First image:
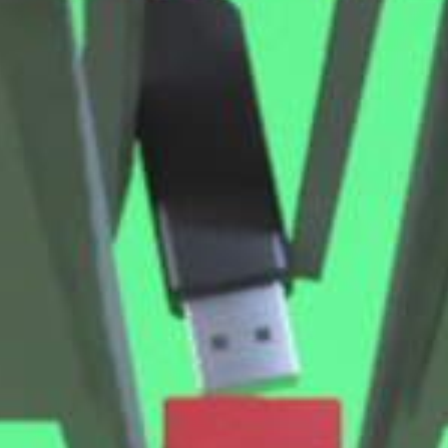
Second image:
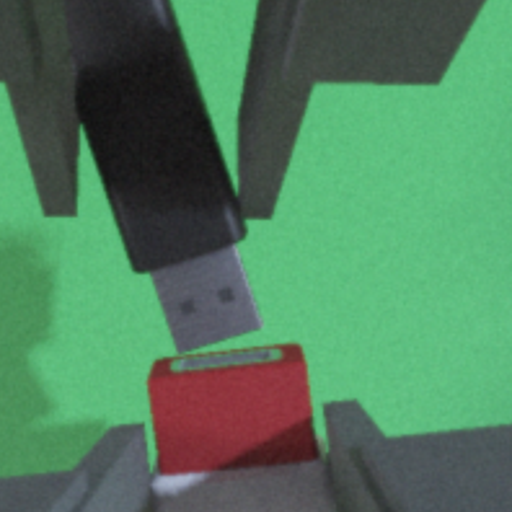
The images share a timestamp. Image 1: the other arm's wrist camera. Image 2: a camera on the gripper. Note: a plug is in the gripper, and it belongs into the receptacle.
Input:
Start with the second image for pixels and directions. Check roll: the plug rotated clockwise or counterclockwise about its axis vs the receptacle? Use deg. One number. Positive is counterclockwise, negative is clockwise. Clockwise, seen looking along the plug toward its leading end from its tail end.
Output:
-2
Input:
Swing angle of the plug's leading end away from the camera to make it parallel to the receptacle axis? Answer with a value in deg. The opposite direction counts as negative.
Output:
-1
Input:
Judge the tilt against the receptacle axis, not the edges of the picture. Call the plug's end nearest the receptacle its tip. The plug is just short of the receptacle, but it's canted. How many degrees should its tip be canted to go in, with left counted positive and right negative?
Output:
+11°
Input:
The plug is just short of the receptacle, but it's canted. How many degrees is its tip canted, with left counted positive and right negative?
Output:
-11°
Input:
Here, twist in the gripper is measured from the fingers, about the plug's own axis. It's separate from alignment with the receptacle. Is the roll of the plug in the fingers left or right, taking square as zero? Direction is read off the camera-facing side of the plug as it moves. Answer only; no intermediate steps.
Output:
left
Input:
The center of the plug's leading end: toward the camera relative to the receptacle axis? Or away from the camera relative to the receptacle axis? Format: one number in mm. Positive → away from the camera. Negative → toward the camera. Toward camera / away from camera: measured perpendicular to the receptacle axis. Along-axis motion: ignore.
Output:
-0.1
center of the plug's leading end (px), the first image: (250, 389)
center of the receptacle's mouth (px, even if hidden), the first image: (252, 414)
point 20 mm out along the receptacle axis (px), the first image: (253, 259)
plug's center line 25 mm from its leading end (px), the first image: (213, 200)
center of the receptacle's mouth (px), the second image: (225, 359)
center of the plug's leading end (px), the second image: (221, 338)
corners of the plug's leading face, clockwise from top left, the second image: (179, 347), (263, 321), (263, 328), (177, 355)
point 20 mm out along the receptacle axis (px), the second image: (206, 212)
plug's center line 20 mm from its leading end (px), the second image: (172, 197)
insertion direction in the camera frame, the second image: [0.14, 0.98, 0.11]
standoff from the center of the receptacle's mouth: 3.0 mm
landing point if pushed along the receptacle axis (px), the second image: (223, 360)
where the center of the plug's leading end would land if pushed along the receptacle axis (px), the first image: (250, 413)
